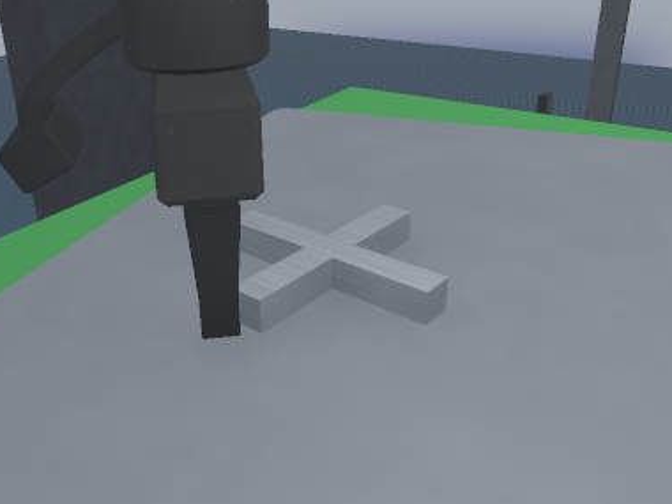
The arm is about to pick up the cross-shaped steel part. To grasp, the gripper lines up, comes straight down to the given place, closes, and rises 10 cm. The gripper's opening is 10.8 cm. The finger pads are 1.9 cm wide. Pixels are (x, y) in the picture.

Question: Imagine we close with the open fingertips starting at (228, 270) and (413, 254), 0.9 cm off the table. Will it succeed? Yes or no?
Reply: Yes
